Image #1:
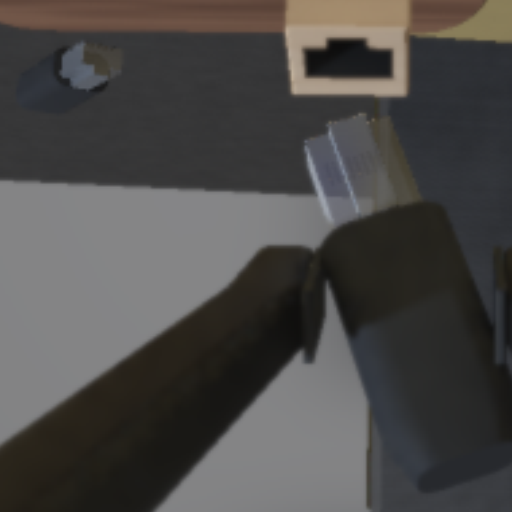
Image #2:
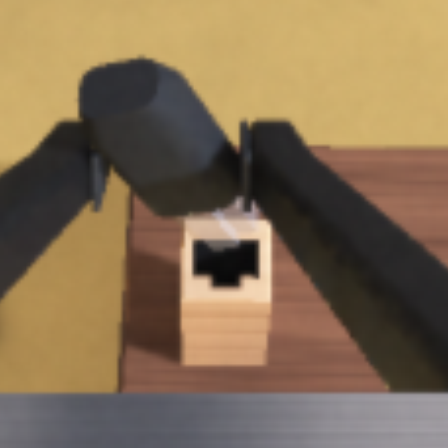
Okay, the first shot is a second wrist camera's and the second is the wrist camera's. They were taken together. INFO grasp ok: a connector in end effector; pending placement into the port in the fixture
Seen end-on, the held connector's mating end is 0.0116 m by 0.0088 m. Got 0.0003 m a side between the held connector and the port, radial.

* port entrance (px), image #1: [348, 63]
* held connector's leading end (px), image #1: [348, 140]
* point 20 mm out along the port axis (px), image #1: [342, 189]
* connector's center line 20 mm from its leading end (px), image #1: [394, 266]
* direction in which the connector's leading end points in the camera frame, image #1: [-0.33, -0.76, 0.56]
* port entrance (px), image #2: [226, 258]
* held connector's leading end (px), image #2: [225, 219]
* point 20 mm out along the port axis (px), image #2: [227, 211]
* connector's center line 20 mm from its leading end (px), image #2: [185, 169]
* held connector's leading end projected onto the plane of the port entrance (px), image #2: [224, 243]
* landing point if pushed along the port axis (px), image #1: [351, 75]
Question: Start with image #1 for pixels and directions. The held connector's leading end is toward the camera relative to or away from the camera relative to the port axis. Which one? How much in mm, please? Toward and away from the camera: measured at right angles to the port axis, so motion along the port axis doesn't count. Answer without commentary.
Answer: 2.8 mm away
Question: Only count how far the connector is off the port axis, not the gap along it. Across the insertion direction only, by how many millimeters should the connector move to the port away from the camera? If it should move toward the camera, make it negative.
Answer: -2.8 mm
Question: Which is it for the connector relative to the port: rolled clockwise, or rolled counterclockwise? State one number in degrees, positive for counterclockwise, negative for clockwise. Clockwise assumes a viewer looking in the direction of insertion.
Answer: 0.9
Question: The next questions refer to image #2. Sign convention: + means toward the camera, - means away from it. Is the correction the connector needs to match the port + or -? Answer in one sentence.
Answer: The correction is +.
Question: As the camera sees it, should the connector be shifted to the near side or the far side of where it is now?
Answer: the near side
